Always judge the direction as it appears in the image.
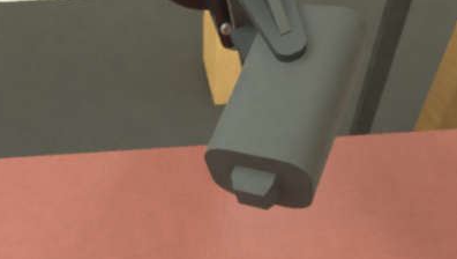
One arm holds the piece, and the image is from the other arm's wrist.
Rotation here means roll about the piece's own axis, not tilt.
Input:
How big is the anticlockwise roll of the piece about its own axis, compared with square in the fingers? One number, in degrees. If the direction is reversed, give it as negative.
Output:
0
